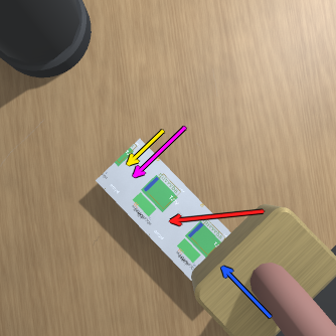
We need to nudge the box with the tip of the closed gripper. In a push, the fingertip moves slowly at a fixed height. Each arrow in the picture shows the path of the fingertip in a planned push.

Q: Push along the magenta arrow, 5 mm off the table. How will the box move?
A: It slides, and turns counterclockwise by about 25° (seen from above).
